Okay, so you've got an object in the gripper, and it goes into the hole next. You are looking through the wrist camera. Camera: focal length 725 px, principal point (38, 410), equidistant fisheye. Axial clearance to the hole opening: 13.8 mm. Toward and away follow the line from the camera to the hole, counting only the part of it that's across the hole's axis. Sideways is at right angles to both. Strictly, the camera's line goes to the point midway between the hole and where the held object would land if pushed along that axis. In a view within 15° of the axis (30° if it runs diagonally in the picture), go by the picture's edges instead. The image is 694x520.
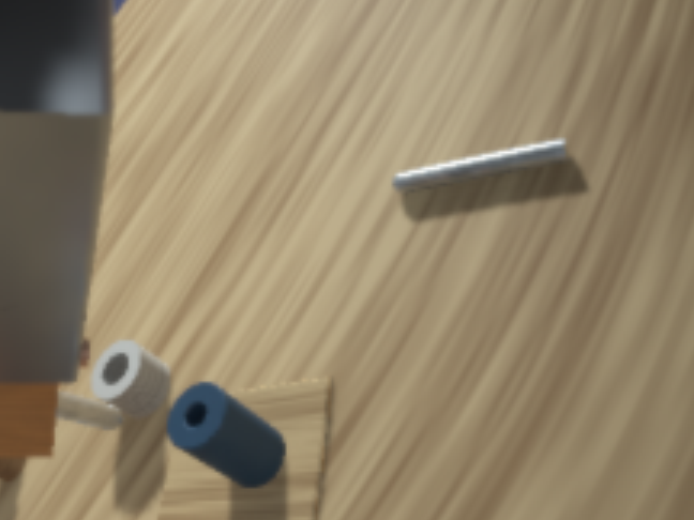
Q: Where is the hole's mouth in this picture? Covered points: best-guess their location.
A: (194, 414)

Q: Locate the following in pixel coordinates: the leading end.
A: (119, 420)

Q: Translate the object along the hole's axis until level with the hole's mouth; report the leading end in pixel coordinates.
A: (154, 441)

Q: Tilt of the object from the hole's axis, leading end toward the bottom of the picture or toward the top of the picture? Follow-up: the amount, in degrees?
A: Up, 11°

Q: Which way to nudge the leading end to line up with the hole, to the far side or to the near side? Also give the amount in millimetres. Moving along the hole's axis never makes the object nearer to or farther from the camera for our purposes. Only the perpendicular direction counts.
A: Near side, 7.8 mm

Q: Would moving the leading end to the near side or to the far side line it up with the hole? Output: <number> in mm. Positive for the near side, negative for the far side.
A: 7.8

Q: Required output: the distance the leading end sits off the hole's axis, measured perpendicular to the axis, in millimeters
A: 13.7 mm
